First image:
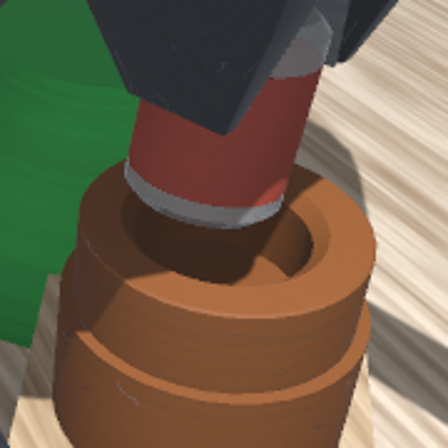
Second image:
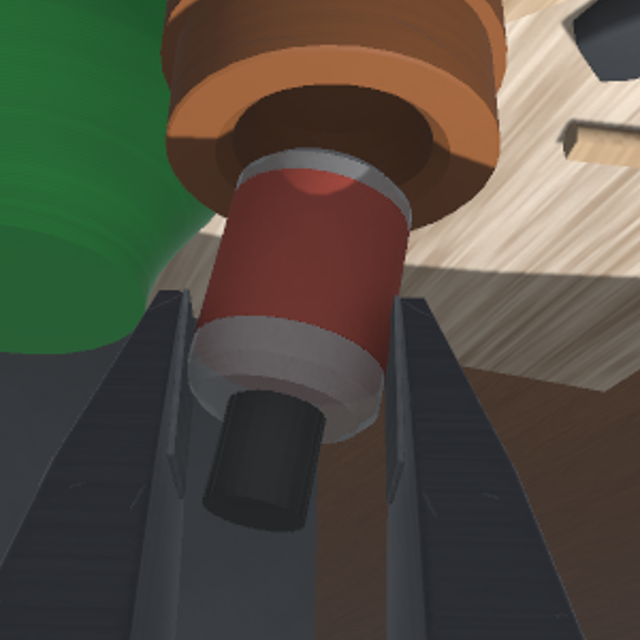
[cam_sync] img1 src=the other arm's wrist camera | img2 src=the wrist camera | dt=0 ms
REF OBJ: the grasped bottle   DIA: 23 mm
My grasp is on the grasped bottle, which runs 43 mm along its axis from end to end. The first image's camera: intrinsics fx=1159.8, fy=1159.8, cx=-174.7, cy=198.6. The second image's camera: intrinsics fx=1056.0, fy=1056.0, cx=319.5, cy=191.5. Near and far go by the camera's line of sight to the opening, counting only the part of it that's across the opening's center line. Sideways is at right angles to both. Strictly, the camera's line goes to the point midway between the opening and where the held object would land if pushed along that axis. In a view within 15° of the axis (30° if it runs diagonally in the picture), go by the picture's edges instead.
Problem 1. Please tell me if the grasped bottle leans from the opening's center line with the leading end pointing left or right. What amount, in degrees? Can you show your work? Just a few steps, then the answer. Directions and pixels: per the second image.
Leading end at [326, 192]
30 mm back along its center line: [278, 405]
If it were straight, that would be at [323, 409]
The difference has a component of 45.0 px left
At about 8.7 px/mm, that's 45.0 / 8.7 = 5.2 mm
Its back end leans asin(5.2 / 30) = 10° that way, so its leading end points right
So: right, 10°

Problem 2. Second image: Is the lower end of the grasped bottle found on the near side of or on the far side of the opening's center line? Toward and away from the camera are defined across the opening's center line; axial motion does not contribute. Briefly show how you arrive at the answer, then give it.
The second image: leading end at [326, 192], opening at [332, 158]
The first image: leading end at [198, 196], opening at [223, 221]
Let g be the gap along the axis, d the offset away from the second image's camera, and s the offset to the right in the second image
s ≈ -0.7 mm
In the second image it looks 4.4 mm out along the axis: 0.82 g + 0.58 d = 4.4
In the first image it looks -4.1 mm across the axis (right is positive): -0.88 d - 0.48 s = -4.1
Solving: g = 1.8 mm, d = 5.0 mm
So: far side

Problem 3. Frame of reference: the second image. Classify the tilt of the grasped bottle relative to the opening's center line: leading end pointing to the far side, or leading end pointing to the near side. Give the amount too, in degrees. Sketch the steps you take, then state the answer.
If it were straight, the grasped bottle would be seen about 57° from end-on
It's seen about 57° from end-on
Its back end leans 57 - 57 = 0°
So: 0°

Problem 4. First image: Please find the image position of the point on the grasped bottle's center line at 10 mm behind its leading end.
[214, 137]

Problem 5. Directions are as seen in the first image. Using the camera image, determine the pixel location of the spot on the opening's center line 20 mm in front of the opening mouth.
[243, 107]

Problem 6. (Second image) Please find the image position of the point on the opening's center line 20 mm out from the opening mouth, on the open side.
[330, 298]

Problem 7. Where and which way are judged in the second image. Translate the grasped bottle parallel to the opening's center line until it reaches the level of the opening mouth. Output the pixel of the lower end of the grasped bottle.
[326, 180]

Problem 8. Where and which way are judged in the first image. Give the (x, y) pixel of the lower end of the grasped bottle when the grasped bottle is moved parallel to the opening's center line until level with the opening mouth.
[197, 205]
